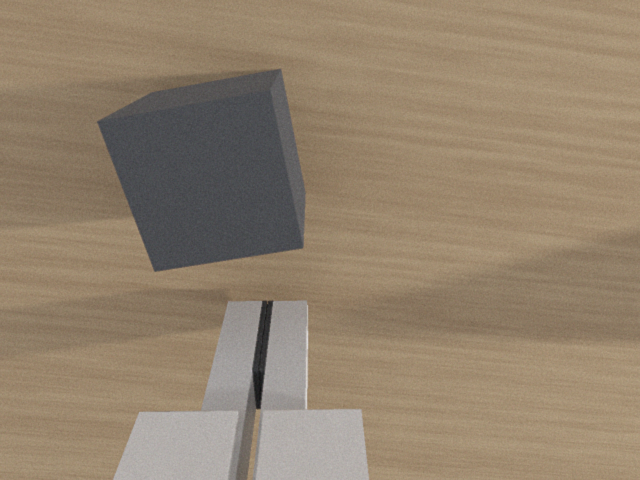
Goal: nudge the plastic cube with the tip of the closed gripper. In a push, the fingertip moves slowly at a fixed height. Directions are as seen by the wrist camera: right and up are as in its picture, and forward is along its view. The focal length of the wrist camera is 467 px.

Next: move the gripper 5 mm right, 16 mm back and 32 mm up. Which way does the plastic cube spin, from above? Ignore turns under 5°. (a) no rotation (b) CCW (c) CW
b
